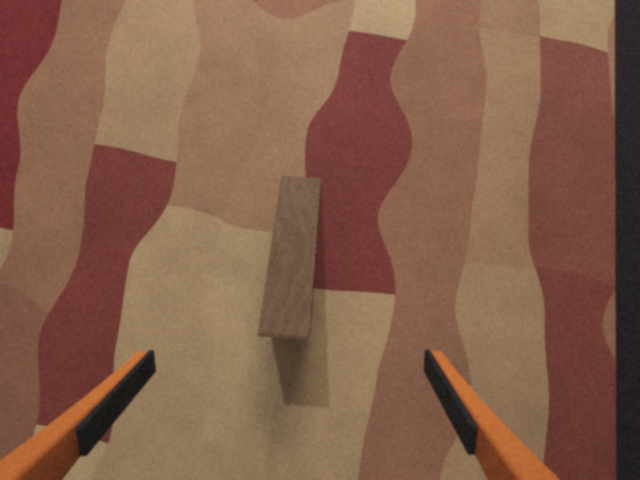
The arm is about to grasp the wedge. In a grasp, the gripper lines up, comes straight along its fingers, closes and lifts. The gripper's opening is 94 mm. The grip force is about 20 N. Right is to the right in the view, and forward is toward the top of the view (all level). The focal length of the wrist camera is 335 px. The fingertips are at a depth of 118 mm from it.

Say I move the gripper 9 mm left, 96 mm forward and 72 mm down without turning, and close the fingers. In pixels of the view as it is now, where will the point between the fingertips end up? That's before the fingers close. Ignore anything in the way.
(286, 170)

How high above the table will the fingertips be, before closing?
34 mm

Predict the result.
The fingers miss it, and close on air.
